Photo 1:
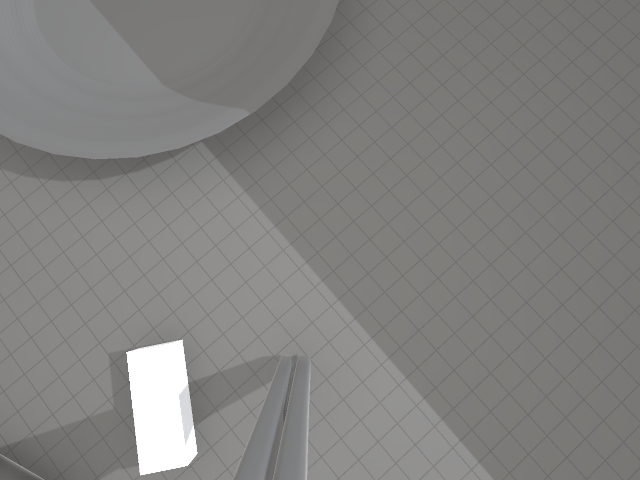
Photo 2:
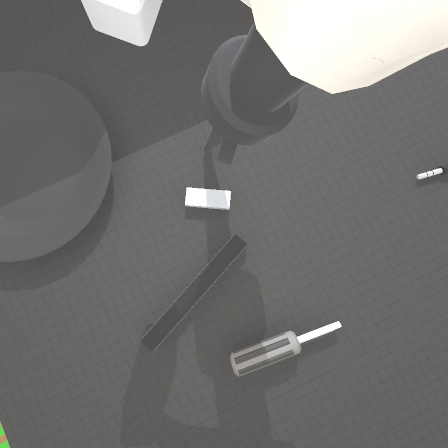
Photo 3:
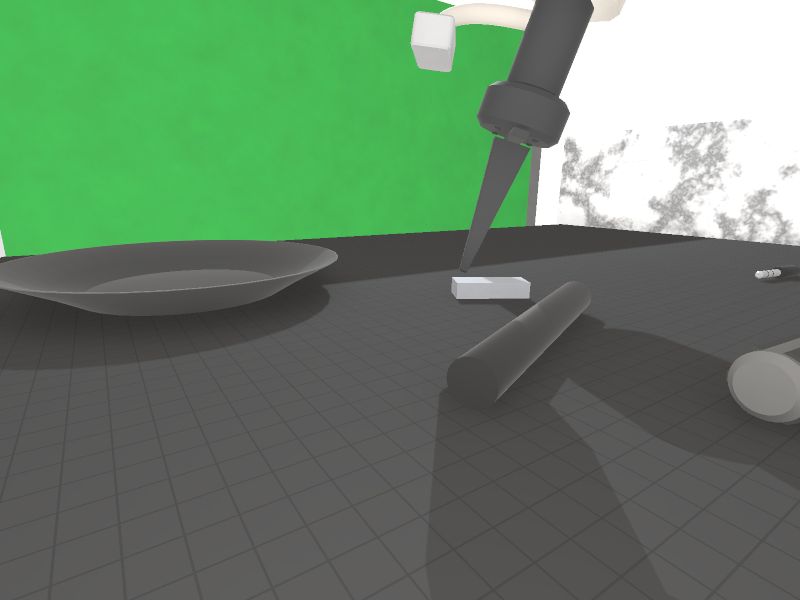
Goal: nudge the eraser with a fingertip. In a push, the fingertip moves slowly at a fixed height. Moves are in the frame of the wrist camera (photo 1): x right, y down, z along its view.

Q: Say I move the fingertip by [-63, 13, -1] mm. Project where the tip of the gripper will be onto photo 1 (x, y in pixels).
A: [160, 390]

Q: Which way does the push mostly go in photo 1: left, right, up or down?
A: left

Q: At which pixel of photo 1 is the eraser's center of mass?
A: [162, 403]

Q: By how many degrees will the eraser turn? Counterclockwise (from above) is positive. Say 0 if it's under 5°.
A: 26

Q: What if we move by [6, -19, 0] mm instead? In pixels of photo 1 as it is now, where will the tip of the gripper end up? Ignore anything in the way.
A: [309, 320]

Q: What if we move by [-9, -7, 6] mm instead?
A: [277, 342]
